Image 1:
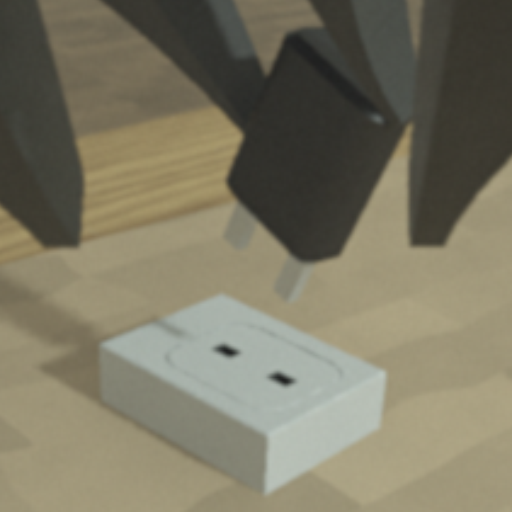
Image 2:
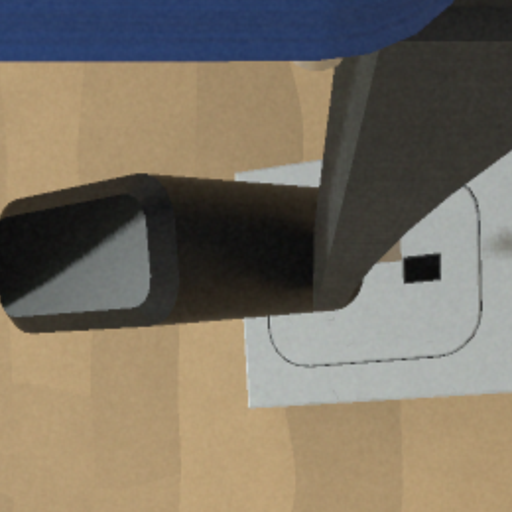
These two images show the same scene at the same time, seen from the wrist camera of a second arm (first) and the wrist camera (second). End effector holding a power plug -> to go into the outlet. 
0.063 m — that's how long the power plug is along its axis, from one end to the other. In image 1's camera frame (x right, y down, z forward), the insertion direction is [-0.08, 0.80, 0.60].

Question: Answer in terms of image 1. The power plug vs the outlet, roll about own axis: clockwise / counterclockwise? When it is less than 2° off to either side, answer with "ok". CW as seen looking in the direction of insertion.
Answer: clockwise
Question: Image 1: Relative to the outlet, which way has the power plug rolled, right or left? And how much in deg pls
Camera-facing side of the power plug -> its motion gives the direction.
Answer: 3° left
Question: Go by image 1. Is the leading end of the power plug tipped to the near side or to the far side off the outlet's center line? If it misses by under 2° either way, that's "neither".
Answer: far side
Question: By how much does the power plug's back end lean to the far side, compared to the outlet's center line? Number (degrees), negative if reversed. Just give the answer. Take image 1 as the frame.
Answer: -11
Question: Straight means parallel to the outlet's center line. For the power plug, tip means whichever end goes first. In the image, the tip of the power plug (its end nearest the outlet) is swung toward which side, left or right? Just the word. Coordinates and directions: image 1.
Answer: left
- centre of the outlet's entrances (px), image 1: (253, 364)
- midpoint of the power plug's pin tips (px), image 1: (258, 269)
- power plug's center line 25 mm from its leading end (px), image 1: (293, 195)
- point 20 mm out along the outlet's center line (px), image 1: (256, 301)
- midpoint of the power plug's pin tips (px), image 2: (333, 256)
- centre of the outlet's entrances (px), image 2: (369, 274)
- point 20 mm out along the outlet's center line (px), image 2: (347, 263)
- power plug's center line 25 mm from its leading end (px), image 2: (246, 257)
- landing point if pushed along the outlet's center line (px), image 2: (368, 274)
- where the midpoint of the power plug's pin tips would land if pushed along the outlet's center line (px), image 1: (254, 364)
